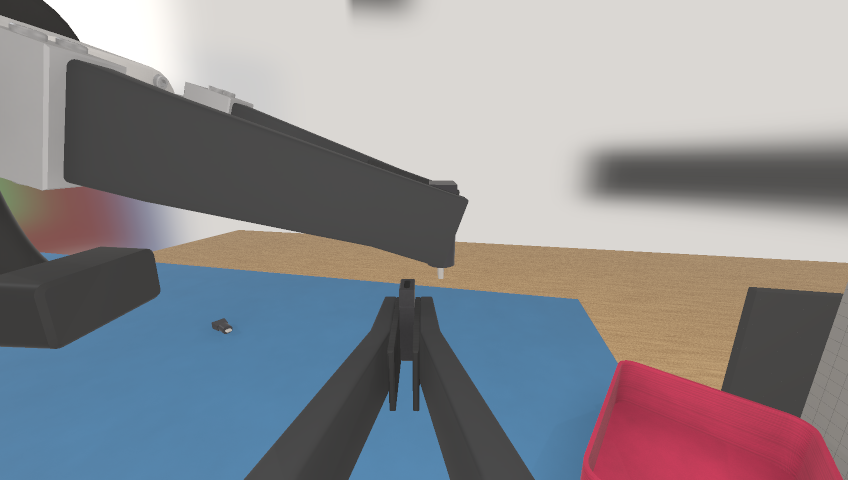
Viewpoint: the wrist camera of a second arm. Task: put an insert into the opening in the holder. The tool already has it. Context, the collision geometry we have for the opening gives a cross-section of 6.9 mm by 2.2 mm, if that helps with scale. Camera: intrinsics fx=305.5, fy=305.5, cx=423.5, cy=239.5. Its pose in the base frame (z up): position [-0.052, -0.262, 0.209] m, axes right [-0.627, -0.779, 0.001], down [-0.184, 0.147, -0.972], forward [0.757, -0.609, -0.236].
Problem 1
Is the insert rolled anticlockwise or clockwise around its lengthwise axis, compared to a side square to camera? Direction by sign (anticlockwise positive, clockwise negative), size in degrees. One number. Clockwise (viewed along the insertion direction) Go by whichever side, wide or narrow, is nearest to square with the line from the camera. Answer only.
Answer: 4
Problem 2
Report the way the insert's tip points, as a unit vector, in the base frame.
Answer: [0.03, -0.02, -1.00]
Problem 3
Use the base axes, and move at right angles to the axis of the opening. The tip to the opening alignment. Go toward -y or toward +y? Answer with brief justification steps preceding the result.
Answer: Move to the right ≈ -12.3 mm, along [-0.63, -0.78, 0.00]
Move away from the viewer ≈ 0.7 mm, along [0.78, -0.62, 0.05]
y: -12.3 × -0.78 + 0.7 × -0.62 = 9.2 mm
=> +y
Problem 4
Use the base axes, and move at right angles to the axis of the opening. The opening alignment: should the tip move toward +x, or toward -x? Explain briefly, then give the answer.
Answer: Move to the right ≈ -12.3 mm, along [-0.63, -0.78, 0.00]
Move away from the viewer ≈ 0.7 mm, along [0.78, -0.62, 0.05]
x: -12.3 × -0.63 + 0.7 × 0.78 = 8.3 mm
=> +x
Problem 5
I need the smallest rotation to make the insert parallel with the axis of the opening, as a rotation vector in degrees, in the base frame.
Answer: [-1, -1, 0]
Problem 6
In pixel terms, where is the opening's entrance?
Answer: (407, 284)
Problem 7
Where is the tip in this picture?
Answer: (440, 275)
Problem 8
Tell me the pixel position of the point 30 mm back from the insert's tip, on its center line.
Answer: (442, 193)
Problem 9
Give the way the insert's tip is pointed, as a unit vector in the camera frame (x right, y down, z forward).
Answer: [0.00, 0.96, 0.27]
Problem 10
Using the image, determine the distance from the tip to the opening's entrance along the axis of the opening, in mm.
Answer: 3.8 mm
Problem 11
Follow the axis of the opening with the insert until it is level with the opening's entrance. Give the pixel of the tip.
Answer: (440, 285)
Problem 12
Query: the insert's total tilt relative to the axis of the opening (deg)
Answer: 1 deg
